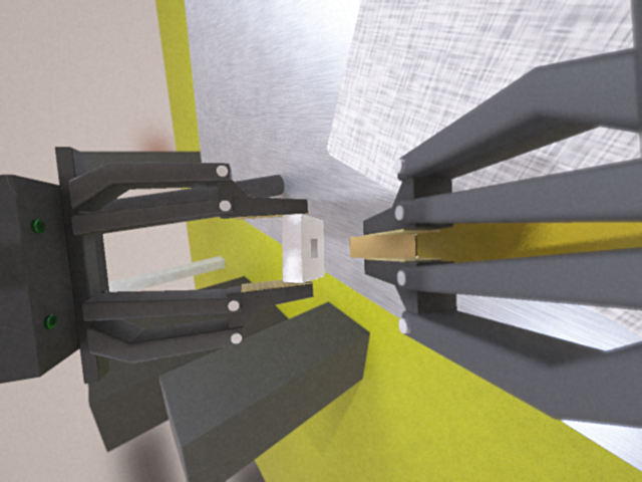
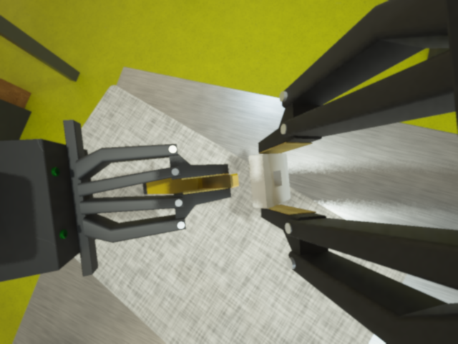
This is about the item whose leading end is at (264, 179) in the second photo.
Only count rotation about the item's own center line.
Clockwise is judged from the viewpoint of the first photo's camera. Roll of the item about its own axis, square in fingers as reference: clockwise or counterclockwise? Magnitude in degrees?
clockwise, 6.3 deg
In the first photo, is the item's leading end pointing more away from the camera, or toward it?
toward
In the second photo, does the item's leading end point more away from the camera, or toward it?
away
